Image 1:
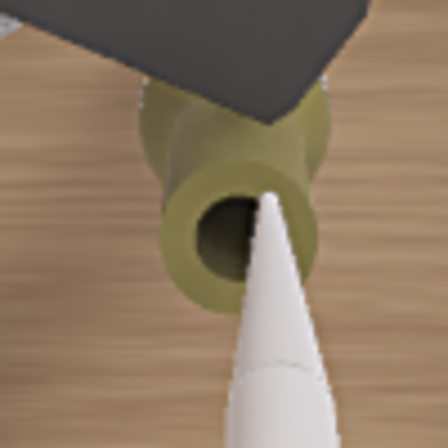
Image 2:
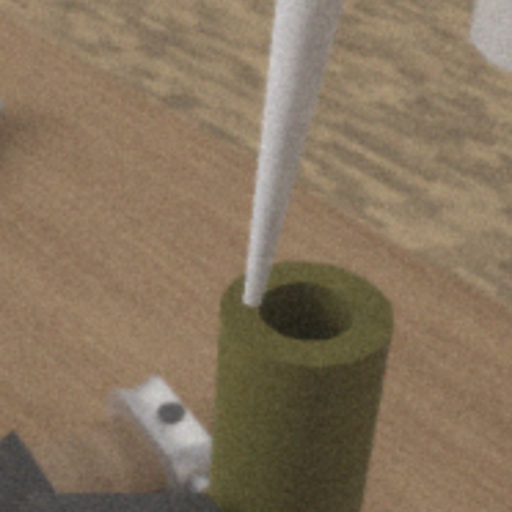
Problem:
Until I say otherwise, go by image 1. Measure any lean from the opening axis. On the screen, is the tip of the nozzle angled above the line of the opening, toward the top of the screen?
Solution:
Yes

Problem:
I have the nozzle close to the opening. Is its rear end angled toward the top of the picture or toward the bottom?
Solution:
Bottom

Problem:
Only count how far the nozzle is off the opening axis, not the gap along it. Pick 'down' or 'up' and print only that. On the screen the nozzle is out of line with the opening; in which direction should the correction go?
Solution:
down

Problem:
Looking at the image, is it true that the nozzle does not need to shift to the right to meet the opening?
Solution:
Yes

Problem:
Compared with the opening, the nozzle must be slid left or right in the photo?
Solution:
Left

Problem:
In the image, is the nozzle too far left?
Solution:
No
